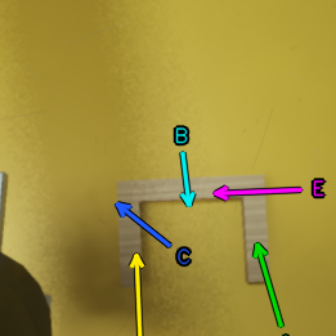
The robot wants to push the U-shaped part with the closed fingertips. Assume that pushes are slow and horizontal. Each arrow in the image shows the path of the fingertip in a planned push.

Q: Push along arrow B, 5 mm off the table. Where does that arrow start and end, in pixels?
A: From [182, 153] to [188, 204]

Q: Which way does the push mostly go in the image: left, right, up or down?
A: down

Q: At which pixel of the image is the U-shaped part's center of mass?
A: [191, 217]

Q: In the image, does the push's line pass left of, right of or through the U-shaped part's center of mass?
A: Through it

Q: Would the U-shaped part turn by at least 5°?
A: No.
